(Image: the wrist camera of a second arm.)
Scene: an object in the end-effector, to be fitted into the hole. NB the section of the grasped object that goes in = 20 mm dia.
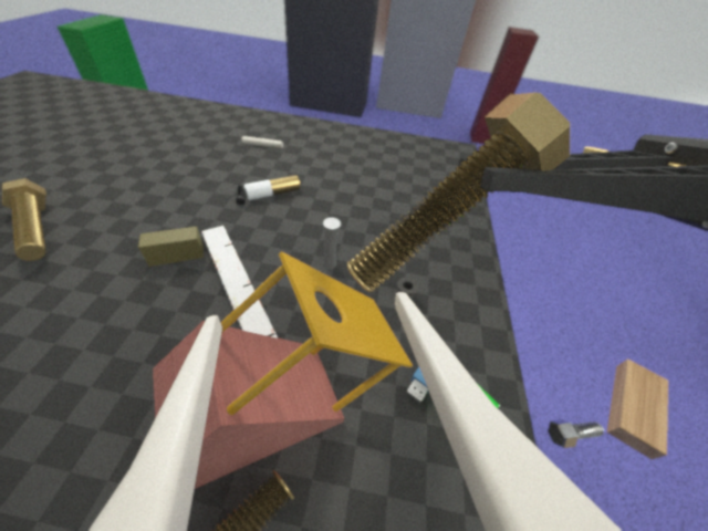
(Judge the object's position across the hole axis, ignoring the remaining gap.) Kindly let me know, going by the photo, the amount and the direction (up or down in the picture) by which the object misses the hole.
Up, 1.3 mm

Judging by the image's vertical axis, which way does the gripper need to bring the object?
Down

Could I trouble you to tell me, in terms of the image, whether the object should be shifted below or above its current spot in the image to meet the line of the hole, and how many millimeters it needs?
Below, 1.3 mm
